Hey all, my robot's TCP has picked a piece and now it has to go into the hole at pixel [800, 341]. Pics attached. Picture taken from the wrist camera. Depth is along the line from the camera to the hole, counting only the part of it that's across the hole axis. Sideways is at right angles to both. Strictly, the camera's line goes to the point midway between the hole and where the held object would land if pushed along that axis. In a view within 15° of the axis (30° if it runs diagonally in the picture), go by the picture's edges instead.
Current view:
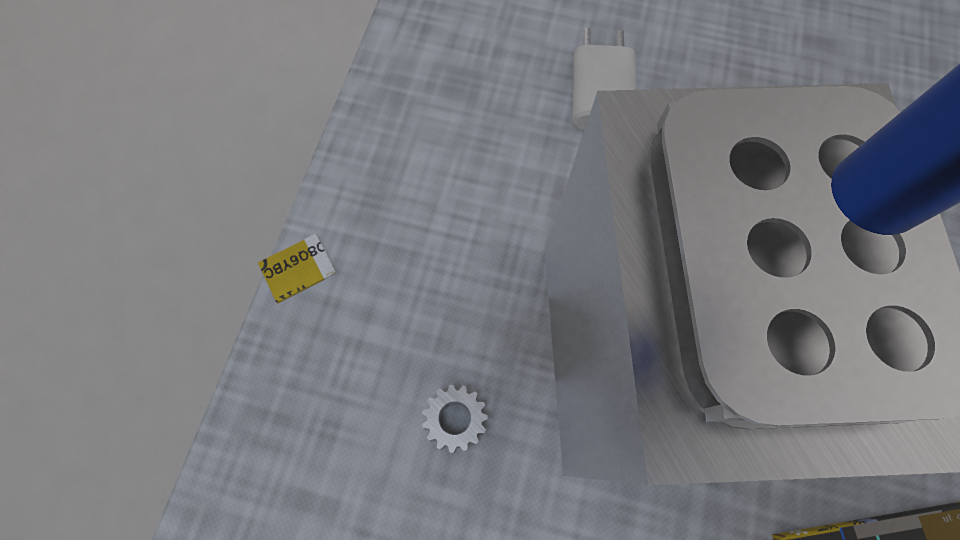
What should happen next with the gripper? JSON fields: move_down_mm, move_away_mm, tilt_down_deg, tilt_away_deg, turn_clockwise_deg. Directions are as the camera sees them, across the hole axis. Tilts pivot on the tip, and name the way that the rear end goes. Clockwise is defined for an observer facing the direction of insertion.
{"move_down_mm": 17.2, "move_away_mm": 1.1, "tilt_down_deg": 0, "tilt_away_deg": 0, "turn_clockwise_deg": 0}
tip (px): [877, 192]
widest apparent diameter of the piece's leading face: 99 px
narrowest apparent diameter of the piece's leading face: 75 px
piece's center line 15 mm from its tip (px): [953, 141]
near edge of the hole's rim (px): [773, 356]
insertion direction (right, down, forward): [-0.01, 0.33, 0.94]

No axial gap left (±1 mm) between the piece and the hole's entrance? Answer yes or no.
no
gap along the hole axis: 42.8 mm
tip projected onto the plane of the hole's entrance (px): [751, 277]
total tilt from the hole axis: 0°
